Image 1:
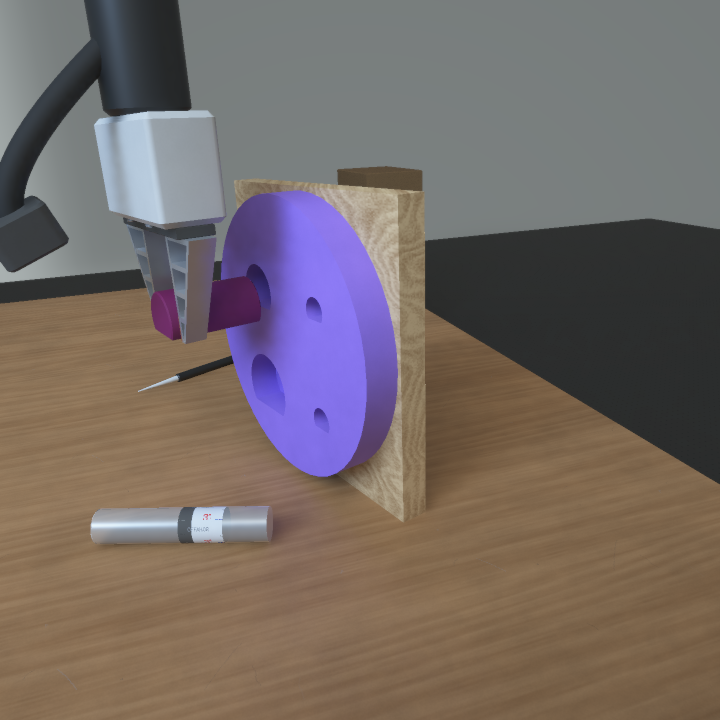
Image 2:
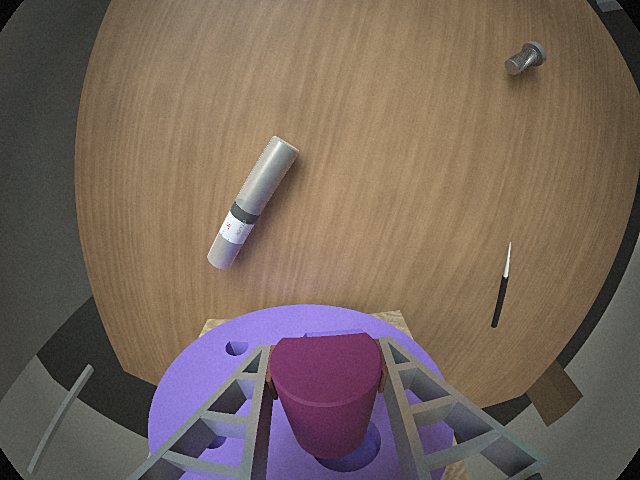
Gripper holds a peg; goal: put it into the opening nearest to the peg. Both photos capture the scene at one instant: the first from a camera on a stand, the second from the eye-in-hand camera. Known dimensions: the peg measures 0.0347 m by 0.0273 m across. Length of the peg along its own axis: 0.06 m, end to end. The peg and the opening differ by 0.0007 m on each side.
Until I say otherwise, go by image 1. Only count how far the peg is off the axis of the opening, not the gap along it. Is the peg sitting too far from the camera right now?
No
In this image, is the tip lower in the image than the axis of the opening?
yes
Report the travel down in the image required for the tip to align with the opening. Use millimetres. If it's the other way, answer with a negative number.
-6.2
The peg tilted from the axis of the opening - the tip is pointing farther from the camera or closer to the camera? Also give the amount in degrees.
0.0 degrees
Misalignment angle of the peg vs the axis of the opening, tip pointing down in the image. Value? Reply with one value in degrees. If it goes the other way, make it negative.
0.0
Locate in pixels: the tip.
(249, 301)
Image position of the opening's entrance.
(258, 290)
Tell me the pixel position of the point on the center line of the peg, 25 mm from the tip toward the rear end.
(214, 309)
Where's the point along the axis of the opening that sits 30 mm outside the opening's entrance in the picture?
(216, 298)
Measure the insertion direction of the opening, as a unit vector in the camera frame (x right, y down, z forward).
[0.81, -0.23, 0.54]
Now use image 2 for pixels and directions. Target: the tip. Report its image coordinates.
(330, 428)
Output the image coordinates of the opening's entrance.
(345, 441)
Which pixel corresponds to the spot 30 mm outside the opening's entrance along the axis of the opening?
(347, 419)
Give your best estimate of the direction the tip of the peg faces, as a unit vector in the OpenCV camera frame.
[0.05, 0.92, 0.38]
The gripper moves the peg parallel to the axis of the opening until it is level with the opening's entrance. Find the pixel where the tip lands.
(330, 434)
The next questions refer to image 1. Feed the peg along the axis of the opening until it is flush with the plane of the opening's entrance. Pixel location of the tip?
(263, 299)
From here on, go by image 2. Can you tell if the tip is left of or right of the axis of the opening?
left
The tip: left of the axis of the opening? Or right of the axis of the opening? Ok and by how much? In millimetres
7.5 mm left
